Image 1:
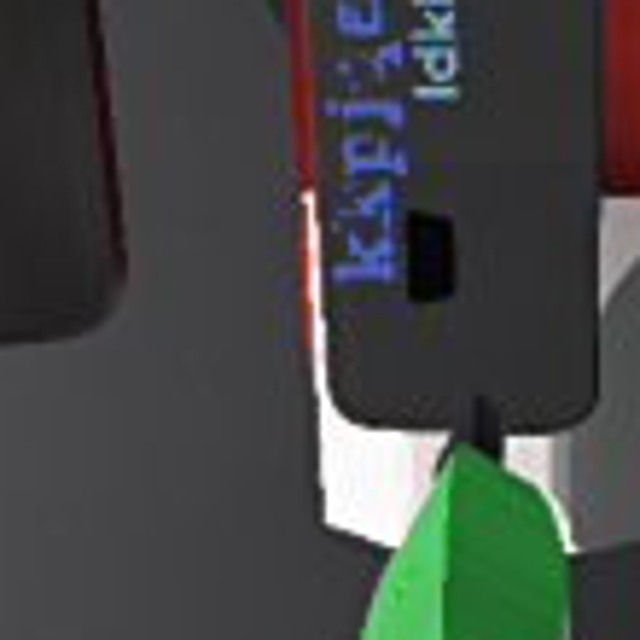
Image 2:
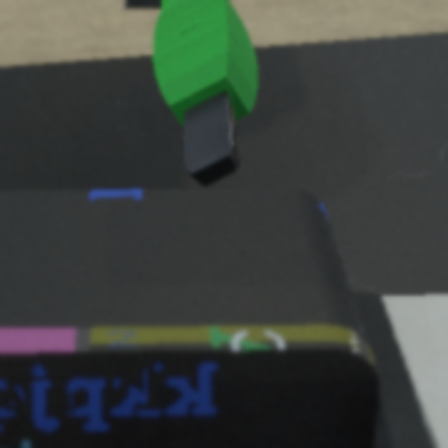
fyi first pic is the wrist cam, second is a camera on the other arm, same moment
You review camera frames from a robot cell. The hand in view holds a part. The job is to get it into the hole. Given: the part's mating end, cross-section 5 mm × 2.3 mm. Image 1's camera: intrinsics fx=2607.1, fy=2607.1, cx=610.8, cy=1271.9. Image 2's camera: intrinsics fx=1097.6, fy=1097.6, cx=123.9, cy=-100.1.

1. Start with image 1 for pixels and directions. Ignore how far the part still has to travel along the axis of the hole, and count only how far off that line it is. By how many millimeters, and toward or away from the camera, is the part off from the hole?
4 mm away from the camera.
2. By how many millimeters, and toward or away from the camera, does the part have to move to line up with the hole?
4 mm toward the camera.
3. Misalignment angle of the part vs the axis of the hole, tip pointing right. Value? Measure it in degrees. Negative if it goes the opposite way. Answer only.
-1
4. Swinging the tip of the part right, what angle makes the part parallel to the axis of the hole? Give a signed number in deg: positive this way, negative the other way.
+1
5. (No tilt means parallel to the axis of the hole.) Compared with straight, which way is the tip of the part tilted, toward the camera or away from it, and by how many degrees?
Toward the camera, 2°
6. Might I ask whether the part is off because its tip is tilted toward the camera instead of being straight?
Yes
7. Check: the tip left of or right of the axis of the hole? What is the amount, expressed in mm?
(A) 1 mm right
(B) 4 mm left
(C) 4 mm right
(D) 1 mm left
C
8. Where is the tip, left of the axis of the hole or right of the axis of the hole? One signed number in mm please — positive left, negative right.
-4
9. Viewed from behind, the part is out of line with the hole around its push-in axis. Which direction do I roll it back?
Counterclockwise
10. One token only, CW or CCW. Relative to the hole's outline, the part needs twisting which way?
CCW
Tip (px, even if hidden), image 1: (473, 432)
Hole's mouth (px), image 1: (431, 258)
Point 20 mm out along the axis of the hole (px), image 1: (412, 365)
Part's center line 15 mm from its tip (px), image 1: (466, 544)
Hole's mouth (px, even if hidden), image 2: (174, 270)
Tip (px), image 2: (215, 171)
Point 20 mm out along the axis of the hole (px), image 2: (161, 125)
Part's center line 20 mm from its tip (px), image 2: (205, 68)
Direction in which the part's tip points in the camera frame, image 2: [-0.03, 0.31, -0.95]
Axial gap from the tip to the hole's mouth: 17 mm
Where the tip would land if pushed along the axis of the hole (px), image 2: (237, 305)
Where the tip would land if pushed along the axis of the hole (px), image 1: (484, 335)
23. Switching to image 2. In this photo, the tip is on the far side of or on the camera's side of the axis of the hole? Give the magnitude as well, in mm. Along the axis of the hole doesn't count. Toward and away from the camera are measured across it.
4 mm to the far side
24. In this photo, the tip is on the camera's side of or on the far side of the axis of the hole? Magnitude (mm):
4 mm to the far side
